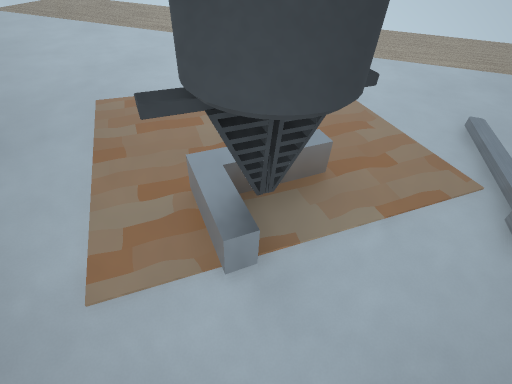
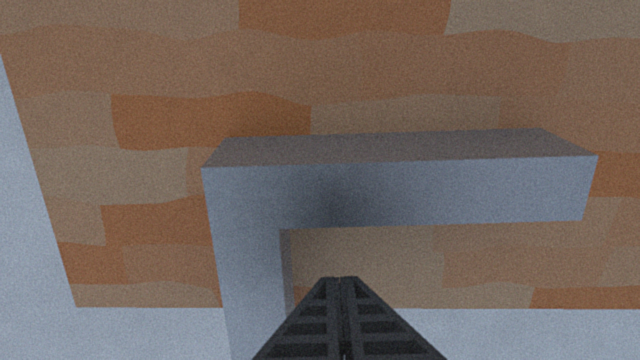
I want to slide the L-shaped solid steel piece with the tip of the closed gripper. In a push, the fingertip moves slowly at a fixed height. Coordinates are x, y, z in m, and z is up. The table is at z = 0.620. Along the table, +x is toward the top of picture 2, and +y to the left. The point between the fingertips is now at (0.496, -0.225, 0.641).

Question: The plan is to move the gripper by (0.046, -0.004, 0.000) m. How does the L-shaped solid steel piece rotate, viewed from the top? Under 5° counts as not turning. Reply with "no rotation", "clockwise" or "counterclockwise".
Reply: no rotation

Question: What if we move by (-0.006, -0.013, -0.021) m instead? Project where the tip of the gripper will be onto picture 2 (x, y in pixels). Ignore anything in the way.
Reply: (372, 261)
